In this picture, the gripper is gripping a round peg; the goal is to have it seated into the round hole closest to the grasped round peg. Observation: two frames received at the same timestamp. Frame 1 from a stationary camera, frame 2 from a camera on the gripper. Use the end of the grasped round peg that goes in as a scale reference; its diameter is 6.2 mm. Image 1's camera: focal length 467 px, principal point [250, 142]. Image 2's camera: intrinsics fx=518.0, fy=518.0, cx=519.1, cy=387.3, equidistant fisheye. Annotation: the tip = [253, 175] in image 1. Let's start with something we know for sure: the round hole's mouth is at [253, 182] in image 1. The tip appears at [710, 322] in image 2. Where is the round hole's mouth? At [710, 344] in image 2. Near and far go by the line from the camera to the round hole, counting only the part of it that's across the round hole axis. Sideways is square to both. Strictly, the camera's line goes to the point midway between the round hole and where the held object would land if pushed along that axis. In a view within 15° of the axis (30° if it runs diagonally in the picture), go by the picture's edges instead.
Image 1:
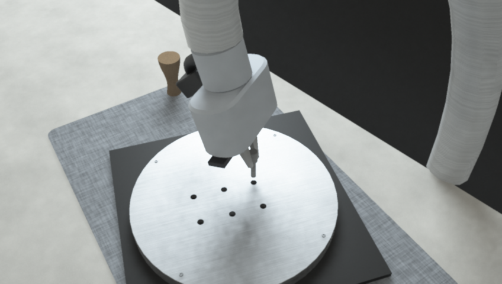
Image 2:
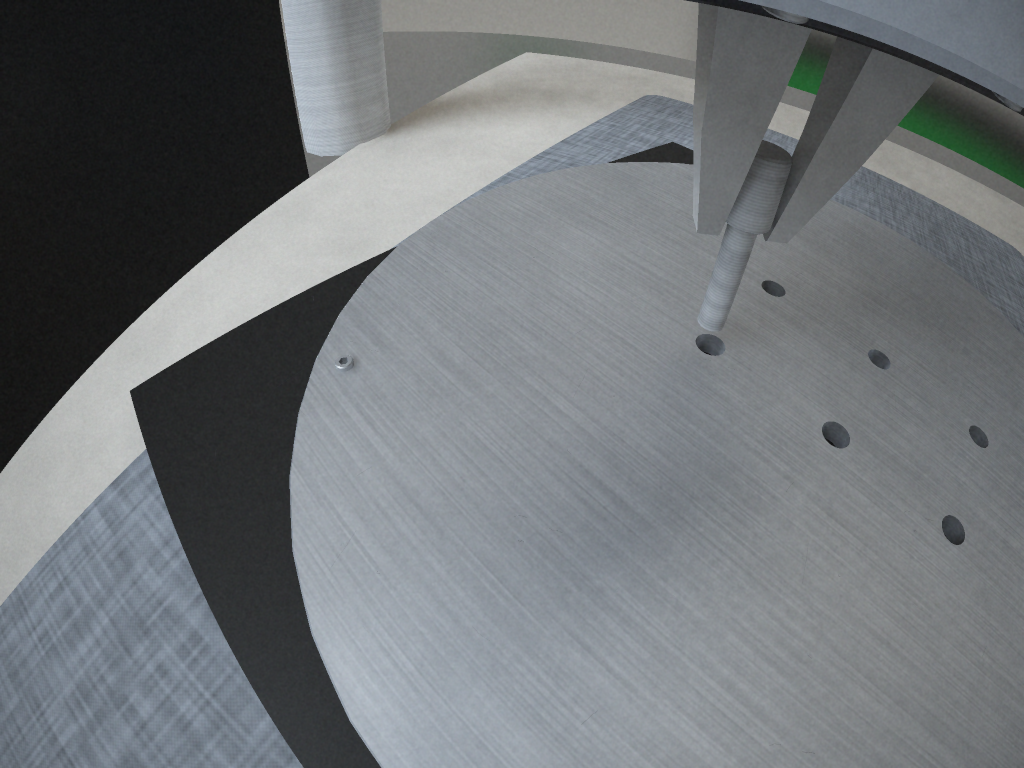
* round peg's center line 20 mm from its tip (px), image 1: [253, 164]
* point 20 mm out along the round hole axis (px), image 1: [253, 171]
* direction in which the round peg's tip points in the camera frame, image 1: [0.02, 0.70, 0.71]
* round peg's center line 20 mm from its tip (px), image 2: [736, 247]
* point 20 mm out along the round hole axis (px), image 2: [735, 276]
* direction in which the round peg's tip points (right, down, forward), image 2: [-0.02, 0.65, 0.76]
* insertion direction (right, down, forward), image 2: [-0.02, 0.66, 0.75]
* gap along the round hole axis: 8.2 mm
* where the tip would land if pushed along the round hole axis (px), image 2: [701, 348]
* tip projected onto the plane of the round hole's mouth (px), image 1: [253, 180]
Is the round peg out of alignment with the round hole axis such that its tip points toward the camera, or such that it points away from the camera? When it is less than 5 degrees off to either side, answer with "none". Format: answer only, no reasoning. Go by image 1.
none
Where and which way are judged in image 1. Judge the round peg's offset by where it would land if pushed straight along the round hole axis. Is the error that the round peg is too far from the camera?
Yes
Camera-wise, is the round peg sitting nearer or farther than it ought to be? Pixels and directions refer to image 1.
farther
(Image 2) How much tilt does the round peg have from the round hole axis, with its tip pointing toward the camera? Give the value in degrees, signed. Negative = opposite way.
0
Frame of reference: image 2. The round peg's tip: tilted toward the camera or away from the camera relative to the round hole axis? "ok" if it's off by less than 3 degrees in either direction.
ok
